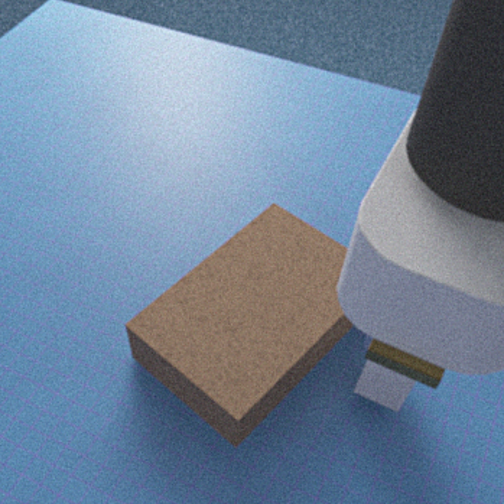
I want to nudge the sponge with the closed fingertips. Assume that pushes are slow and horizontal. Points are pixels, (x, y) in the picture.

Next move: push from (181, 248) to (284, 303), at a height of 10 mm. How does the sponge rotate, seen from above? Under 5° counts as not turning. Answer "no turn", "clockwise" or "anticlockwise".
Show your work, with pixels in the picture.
In the picture, it goes mostly right.
The center of mass is at (256, 315). Projected to the push's height, it's at (255, 321).
The push's line passes above the center of mass.
Pushing right, above the center of mass, turns it clockwise.
Answer: clockwise
